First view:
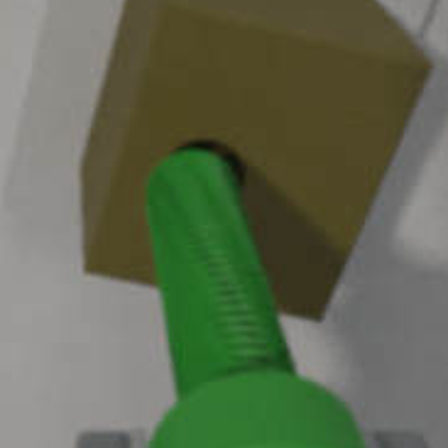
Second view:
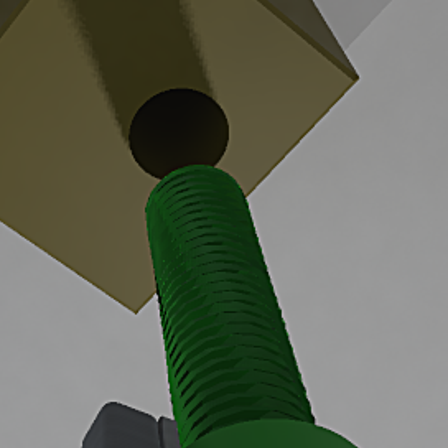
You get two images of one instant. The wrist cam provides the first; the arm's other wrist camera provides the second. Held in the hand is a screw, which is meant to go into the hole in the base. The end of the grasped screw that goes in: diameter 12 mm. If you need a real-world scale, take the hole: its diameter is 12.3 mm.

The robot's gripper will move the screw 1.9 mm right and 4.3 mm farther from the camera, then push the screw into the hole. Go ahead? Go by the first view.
Yes. It's already straight, so go ahead.
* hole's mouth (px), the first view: (202, 180)
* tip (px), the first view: (190, 190)
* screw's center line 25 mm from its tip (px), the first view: (213, 288)
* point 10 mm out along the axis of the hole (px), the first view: (210, 212)
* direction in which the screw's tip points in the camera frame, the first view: [-0.01, -0.53, 0.85]
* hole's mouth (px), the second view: (178, 136)
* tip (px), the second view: (196, 209)
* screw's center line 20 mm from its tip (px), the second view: (215, 295)
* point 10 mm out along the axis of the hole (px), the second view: (186, 170)
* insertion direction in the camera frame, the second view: [-0.01, -0.53, 0.85]
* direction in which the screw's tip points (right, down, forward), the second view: [-0.01, -0.53, 0.85]
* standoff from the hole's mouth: 11.0 mm
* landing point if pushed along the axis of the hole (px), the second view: (187, 170)
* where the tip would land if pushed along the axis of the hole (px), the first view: (182, 156)
